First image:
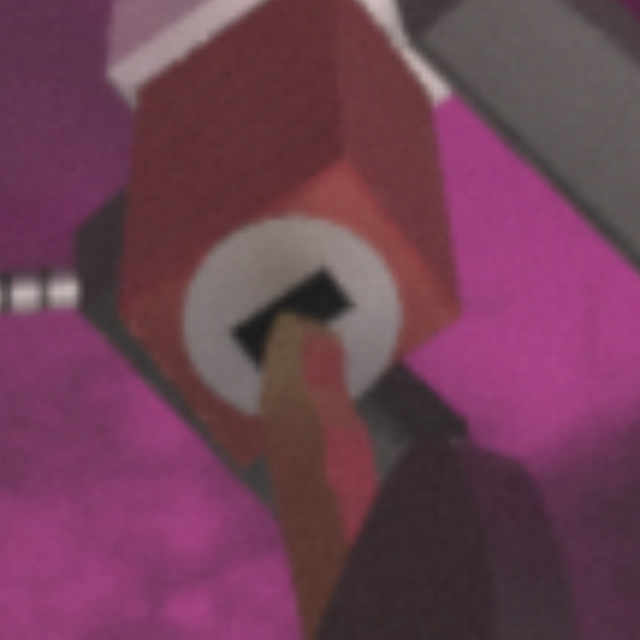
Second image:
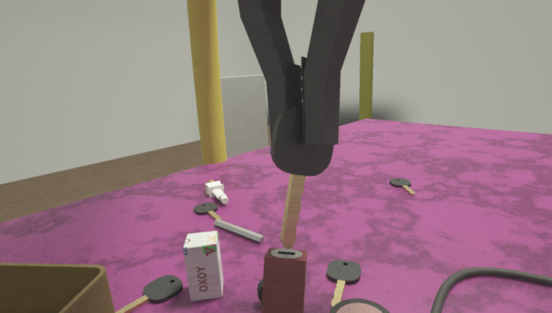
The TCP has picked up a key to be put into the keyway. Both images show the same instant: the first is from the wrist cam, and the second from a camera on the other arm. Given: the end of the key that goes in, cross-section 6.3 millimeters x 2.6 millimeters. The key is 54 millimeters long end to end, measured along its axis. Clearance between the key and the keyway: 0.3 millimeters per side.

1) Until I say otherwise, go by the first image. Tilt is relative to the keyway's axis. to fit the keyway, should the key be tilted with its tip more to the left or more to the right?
right

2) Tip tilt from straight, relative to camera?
3° away from the camera.

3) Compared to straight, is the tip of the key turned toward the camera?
No

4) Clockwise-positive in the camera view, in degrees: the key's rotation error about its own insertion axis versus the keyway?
-32°

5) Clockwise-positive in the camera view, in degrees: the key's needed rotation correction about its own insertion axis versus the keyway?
32°

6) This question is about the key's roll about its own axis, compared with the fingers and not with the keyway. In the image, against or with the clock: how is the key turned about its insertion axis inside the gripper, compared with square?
with the clock

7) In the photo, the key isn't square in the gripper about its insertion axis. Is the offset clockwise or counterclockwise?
Clockwise

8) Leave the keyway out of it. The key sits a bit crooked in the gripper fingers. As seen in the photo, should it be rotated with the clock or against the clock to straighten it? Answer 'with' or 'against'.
against
